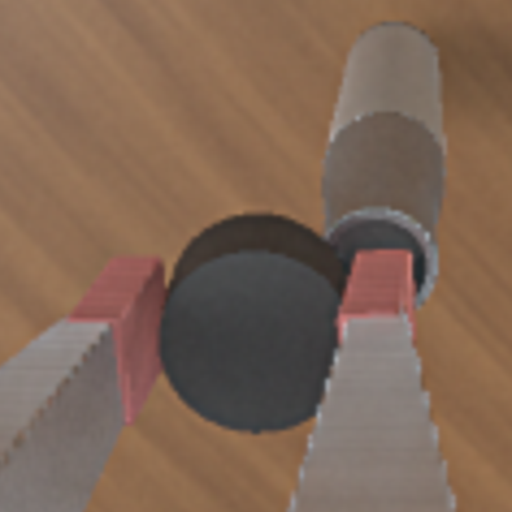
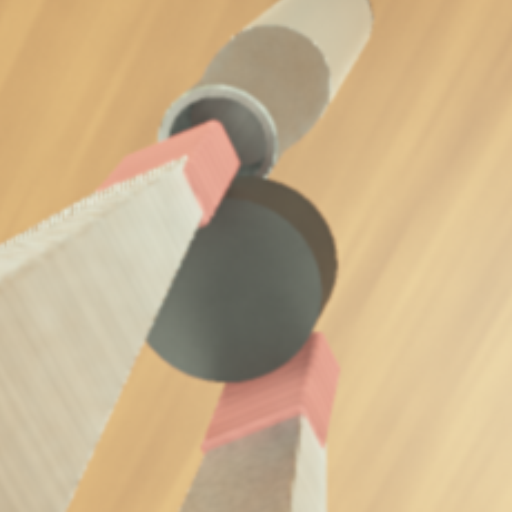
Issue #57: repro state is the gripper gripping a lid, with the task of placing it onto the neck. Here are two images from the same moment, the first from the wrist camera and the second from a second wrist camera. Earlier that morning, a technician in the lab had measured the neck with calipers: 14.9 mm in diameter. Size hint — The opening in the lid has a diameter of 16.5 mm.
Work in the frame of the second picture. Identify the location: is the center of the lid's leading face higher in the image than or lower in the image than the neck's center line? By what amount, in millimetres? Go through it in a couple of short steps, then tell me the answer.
Leading end at (250, 261), neck at (217, 143)
Gap along the axis ≈ 9.5 mm
Pushed straight on, it lands at (263, 239)
Its miss has a component of 96.2 px down in the image
Scale that way ≈ 7.66 px/mm
Offset = 96.2 / 7.66 = 12.6 mm
=> Lower, 12.6 mm
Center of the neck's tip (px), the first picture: (377, 266)
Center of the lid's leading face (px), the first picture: (259, 298)
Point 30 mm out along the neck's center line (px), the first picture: (370, 362)
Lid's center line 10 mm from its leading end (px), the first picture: (257, 330)
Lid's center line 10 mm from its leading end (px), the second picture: (233, 282)
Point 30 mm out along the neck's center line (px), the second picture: (161, 206)
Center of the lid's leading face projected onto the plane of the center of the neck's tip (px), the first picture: (267, 271)

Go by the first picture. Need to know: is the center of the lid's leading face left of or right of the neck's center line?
Left

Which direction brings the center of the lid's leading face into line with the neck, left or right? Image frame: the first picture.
Right
